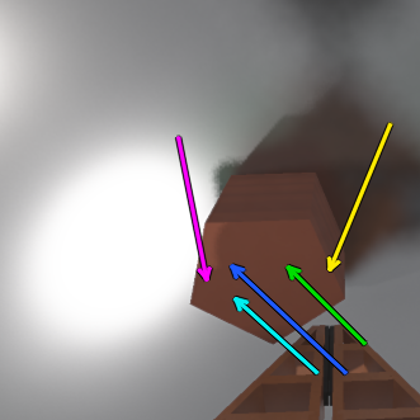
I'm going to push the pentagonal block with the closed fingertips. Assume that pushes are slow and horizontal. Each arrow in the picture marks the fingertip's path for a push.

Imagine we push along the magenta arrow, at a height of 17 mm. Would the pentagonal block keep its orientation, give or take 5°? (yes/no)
no
